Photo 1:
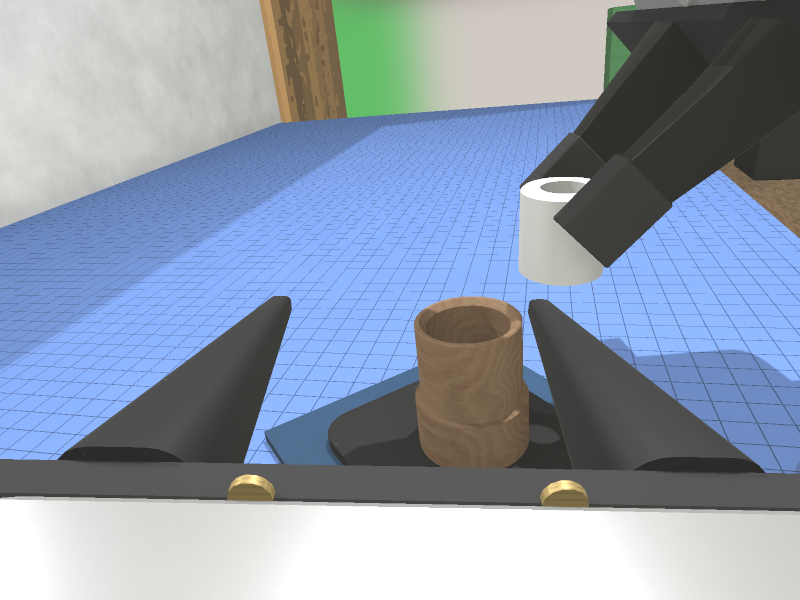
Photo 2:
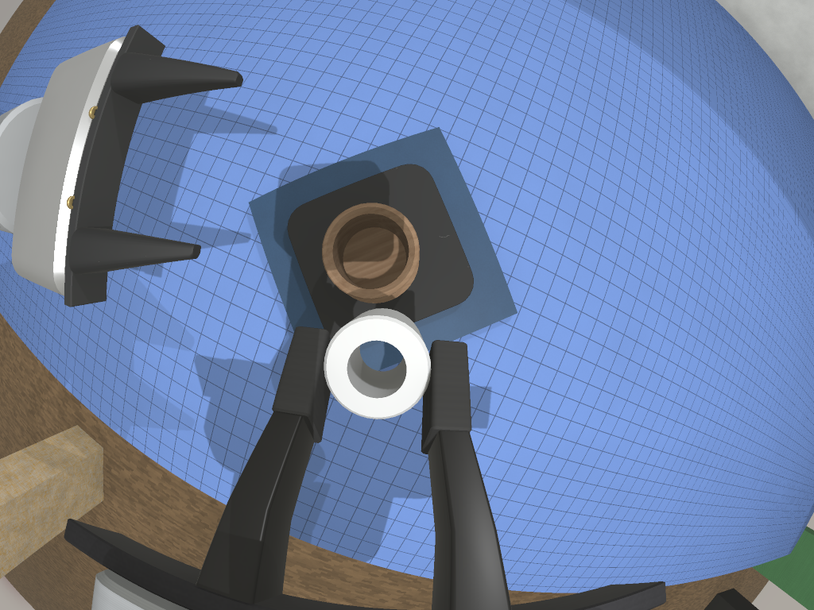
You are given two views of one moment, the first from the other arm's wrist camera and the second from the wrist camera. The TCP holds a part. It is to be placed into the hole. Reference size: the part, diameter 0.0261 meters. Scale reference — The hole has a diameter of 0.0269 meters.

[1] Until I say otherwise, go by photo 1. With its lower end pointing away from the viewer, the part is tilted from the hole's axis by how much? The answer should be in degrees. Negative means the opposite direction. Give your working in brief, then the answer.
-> If it were straight, the part would be seen about 67° from end-on
It's seen about 67° from end-on
Its rear end leans 67 - 67 = 0°
So: 0
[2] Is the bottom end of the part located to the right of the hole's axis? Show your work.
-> Lower end at [559, 268], hole at [467, 318]
Gap along the axis ≈ 10.0 mm
Pushed straight in, it lands at [559, 296]
Its miss has a component of 91.9 px to the right
Scale that way ≈ 3.16 px/mm
Offset = 91.9 / 3.16 = 29.1 mm
So: yes
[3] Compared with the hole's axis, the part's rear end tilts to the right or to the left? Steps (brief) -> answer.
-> Lower end at [559, 268]
20 mm back along its center line: [563, 208]
If it were straight, that would be at [561, 208]
The difference has a component of 1.9 px to the right
At about 3.38 px/mm, that's 1.9 / 3.38 = 0.6 mm
Its rear end leans asin(0.6 / 20) = 2° that way, so its lower end points to the left
So: right
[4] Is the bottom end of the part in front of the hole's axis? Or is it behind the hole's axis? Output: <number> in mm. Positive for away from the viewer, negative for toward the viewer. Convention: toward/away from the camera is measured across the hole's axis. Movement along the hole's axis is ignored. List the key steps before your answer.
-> Lower end at [559, 268], hole at [467, 318]
Gap along the axis ≈ 10.0 mm
Pushed straight in, it lands at [559, 296]
Its miss has a component of 21.5 px away from the viewer
Scale that way ≈ 1.39 px/mm
Offset = 21.5 / 1.39 = 15.5 mm
So: 15.5
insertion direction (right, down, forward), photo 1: [0.10, 0.90, 0.43]
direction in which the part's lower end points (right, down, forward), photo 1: [0.07, 0.89, 0.44]
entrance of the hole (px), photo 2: [370, 250]
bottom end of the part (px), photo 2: [382, 349]
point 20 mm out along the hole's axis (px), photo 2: [365, 241]
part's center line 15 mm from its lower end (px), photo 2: [379, 359]
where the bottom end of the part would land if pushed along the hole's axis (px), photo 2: [383, 344]
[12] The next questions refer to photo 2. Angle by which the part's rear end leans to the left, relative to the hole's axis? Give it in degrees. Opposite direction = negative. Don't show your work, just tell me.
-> 1
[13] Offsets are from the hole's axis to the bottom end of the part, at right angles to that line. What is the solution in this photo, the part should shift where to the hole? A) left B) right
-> A
